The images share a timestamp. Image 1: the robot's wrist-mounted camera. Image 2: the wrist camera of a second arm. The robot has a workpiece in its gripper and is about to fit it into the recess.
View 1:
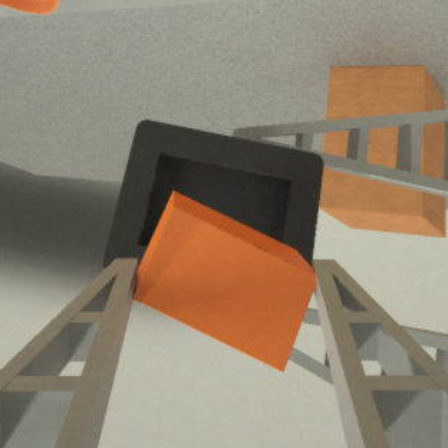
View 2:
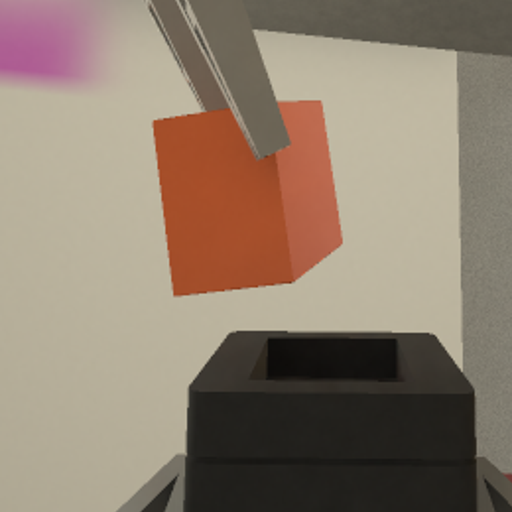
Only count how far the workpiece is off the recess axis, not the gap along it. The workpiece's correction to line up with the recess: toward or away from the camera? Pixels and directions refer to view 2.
Away
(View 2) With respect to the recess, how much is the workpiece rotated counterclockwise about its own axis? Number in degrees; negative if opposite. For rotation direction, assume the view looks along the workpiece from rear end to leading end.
-13
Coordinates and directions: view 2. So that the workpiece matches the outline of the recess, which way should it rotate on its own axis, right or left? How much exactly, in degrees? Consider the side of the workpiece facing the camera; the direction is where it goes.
Right, 13°
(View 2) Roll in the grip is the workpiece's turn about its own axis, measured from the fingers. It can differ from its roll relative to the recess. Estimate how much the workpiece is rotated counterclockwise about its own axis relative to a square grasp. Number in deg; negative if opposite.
-24
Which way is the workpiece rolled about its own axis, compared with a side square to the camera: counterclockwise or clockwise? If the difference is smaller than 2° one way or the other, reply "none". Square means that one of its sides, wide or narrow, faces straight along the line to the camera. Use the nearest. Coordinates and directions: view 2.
Clockwise
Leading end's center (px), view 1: [218, 258]
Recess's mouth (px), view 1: [217, 210]
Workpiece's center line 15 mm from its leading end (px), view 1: [223, 276]
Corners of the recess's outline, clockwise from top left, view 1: [158, 151], [294, 178], [281, 274], [136, 245]
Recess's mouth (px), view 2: [331, 356]
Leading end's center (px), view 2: [266, 268]
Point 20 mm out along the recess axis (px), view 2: [333, 213]
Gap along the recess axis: 12 mm
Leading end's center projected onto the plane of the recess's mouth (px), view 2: [264, 358]
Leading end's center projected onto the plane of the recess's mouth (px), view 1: [217, 257]
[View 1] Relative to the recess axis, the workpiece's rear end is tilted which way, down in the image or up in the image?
Down
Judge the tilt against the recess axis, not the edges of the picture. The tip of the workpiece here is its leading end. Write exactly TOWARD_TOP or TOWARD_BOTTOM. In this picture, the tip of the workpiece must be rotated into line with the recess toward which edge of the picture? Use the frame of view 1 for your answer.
TOWARD_BOTTOM
